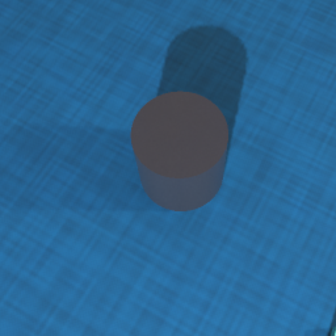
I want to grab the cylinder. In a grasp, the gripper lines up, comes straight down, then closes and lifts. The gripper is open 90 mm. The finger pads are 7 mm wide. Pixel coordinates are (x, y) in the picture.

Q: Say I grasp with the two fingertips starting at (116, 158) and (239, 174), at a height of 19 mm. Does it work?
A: Yes
